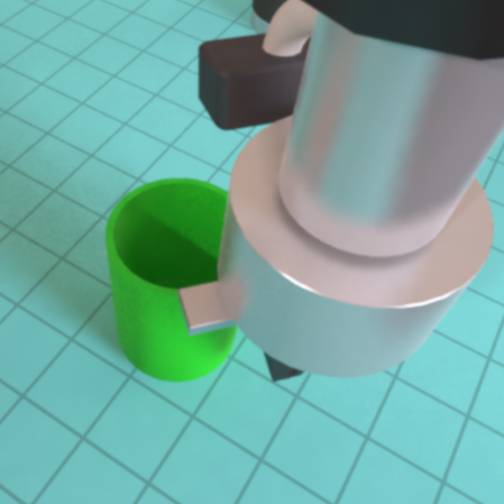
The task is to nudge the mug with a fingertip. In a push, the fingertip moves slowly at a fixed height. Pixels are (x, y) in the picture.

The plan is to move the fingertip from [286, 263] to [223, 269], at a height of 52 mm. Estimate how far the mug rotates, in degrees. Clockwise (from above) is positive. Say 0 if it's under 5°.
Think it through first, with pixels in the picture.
In the picture, it goes mostly left.
The center of mass is at [187, 284]. Projected to the push's height, it's at [188, 269].
The push's line passes through the center of mass.
Pushing left, through the center of mass, slides it with almost no turn.
Answer: 0
